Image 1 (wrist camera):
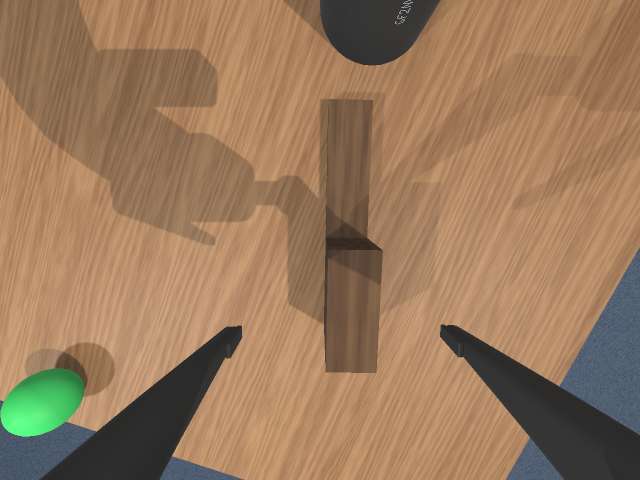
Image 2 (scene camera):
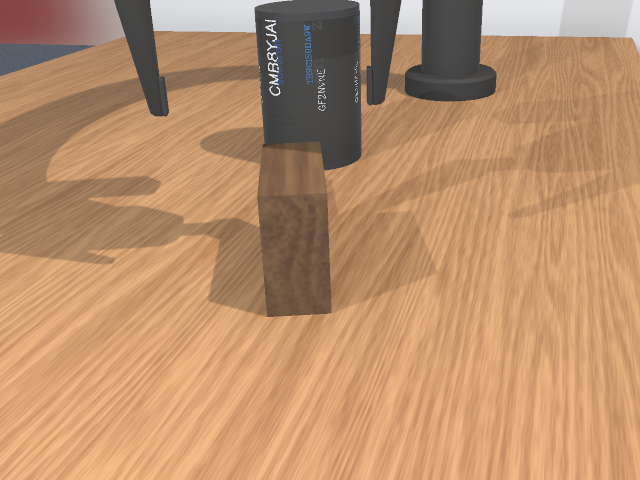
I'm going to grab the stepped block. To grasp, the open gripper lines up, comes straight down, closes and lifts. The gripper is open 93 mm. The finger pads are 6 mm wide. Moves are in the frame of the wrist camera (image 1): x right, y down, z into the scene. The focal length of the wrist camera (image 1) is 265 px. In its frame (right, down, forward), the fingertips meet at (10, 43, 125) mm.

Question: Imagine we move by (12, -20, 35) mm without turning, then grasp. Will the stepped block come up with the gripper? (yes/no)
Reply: yes
